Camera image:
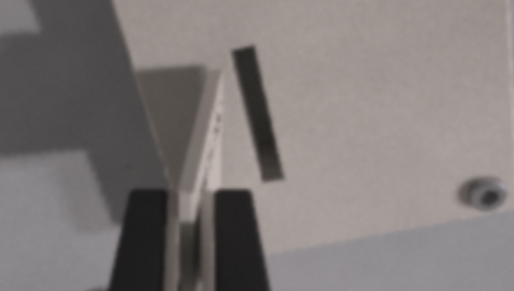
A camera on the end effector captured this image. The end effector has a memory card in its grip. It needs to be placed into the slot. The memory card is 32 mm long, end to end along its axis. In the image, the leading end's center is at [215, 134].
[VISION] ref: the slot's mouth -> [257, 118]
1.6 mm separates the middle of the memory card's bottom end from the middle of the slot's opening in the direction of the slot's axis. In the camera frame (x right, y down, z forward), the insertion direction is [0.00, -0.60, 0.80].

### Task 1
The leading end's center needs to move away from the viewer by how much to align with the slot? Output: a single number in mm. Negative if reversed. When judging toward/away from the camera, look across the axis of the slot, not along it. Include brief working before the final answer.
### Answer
Leading end at [215, 134], slot at [257, 118]
Gap along the axis ≈ 1.6 mm
Pushed straight in, it lands at [215, 129]
Its miss has a component of 7.9 px away from the viewer
Scale that way ≈ 5.24 px/mm
Offset = 7.9 / 5.24 = 1.5 mm
Final answer: -1.5
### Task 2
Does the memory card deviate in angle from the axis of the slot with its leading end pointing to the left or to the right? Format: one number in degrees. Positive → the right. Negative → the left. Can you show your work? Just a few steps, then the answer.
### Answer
Leading end at [215, 134]
30 mm back along its center line: [188, 254]
If it were straight, that would be at [217, 251]
The difference has a component of 29.2 px to the left
At about 7.3 px/mm, that's 29.2 / 7.3 = 4.0 mm
Its rear end leans asin(4.0 / 30) = 8° that way, so its leading end points to the right
Final answer: 8
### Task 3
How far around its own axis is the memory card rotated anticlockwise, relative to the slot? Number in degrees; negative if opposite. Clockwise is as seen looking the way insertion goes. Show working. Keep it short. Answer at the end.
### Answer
Across its leading end, its midline runs from [208, 133] to [221, 134]
Matched to the slot, that would run from [208, 135] to [221, 133]
So it's rolled about 13° clockwise
Final answer: -13
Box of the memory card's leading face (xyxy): [208, 68, 222, 193]
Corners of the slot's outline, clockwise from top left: [228, 51], [253, 45], [284, 179], [261, 184]
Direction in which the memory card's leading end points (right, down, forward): [0.13, -0.61, 0.78]
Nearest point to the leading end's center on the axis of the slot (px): [258, 123]
